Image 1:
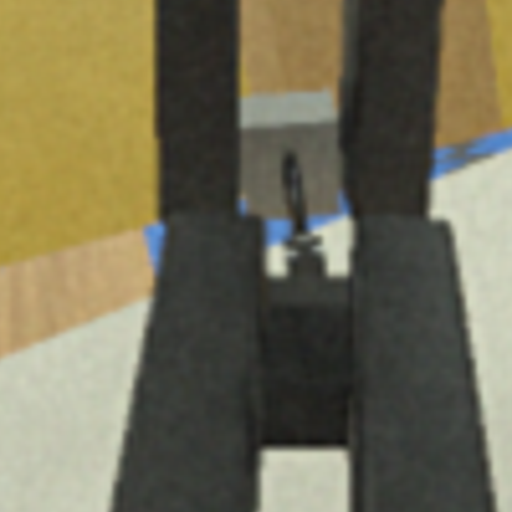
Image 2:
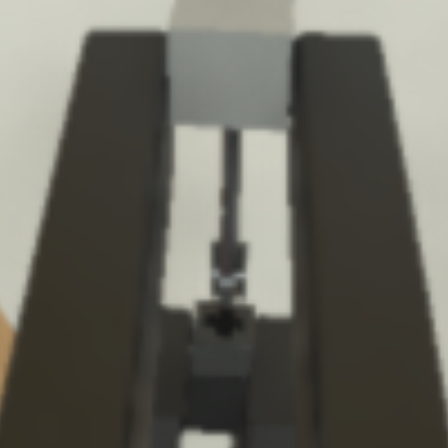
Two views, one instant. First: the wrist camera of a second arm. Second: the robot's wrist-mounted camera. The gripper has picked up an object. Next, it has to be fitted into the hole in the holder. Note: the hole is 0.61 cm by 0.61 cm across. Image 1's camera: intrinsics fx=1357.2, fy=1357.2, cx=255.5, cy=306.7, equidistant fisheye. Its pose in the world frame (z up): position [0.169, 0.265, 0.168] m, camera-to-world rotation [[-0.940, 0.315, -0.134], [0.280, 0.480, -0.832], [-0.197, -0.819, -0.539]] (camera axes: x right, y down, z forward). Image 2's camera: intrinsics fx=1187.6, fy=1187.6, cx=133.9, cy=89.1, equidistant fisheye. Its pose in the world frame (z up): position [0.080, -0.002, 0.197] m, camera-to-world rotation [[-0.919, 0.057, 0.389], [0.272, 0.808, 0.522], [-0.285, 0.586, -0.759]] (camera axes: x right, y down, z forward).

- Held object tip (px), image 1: (307, 273)
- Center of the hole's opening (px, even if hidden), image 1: (308, 304)
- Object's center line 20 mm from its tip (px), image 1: (297, 211)
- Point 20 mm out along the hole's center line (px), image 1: (309, 226)
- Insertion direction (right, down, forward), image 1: [-0.04, 0.54, -0.84]
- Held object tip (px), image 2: (228, 293)
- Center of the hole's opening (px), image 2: (224, 322)
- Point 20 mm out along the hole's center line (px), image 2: (238, 230)
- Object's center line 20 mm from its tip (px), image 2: (230, 187)
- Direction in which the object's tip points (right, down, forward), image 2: [0.03, 0.85, 0.52]
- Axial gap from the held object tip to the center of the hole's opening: 0.69 cm
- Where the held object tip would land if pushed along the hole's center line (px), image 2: (223, 323)
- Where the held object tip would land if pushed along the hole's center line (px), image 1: (306, 302)
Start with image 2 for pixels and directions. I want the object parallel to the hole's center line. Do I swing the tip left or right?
Left
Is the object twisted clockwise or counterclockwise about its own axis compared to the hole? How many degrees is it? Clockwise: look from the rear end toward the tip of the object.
Hard to tell from this view: somewhere between 19° clockwise and 14° counterclockwise. A closer look or another angle would help.
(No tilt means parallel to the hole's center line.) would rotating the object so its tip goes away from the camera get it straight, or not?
yes
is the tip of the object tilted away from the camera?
no
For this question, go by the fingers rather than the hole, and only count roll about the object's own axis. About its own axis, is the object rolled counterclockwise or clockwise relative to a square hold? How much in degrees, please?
Can't tell exactly from this view: somewhere between 34° clockwise and 0°. A closer look or another angle would help.
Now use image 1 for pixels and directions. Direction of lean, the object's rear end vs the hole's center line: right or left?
Left
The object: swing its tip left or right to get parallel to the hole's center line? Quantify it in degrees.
5° left
